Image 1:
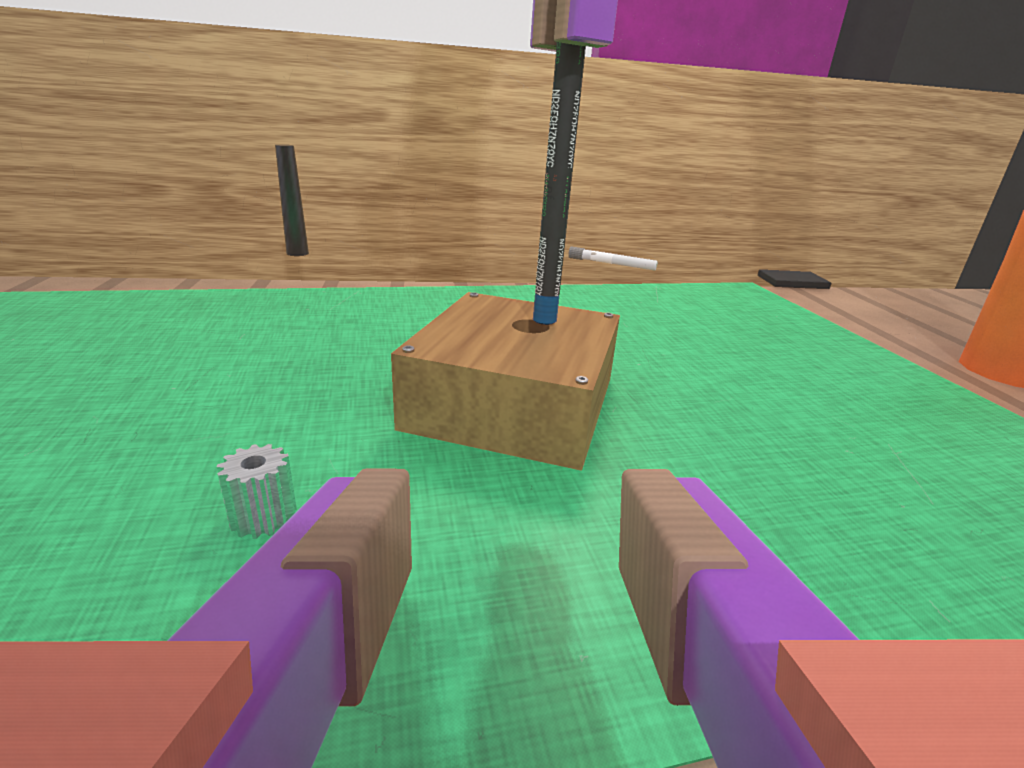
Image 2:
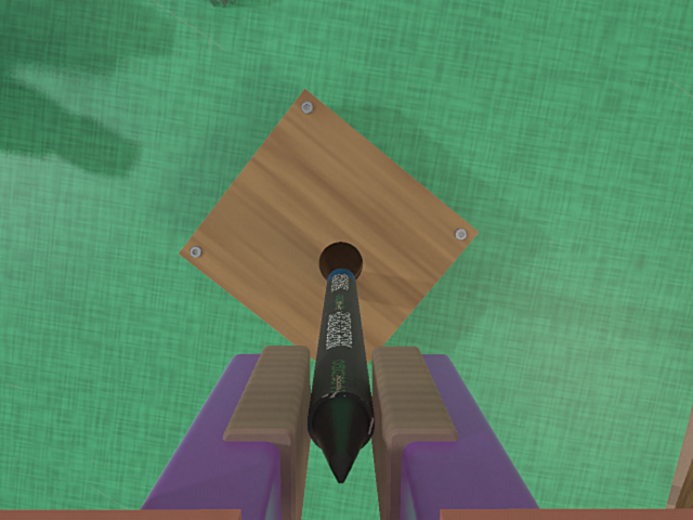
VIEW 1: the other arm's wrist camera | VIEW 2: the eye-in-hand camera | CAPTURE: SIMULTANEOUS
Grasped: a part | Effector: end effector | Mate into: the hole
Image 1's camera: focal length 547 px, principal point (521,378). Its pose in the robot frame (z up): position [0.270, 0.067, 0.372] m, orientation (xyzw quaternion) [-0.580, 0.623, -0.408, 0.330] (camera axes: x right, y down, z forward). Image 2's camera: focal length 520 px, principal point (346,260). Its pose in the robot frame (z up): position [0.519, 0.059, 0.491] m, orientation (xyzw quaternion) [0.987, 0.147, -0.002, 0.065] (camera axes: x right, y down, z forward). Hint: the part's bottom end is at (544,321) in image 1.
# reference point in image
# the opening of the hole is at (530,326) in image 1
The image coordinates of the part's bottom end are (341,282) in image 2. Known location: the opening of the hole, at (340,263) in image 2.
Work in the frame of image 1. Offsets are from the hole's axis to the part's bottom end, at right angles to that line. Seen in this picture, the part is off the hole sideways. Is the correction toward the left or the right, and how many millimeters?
Toward the left, 7 mm

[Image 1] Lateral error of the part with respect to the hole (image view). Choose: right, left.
Right

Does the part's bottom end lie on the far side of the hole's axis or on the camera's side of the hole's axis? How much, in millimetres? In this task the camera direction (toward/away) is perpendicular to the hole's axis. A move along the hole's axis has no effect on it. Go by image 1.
Far side, 4 mm

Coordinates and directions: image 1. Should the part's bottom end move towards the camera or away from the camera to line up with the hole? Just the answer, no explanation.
Towards

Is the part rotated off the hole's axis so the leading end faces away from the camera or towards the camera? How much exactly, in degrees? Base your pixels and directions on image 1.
Towards, 2°

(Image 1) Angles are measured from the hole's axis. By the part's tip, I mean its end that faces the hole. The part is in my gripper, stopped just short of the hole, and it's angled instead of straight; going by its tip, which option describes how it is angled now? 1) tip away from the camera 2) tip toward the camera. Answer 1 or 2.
2
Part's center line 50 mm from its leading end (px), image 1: (554,218)
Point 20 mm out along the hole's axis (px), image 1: (533,287)
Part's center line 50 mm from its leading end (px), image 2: (341,312)
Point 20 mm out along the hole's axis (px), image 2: (339,270)
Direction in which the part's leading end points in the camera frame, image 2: [-0.01, -0.15, 0.99]
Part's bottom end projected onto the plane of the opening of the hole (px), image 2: (341,281)
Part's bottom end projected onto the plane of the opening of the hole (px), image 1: (544,324)
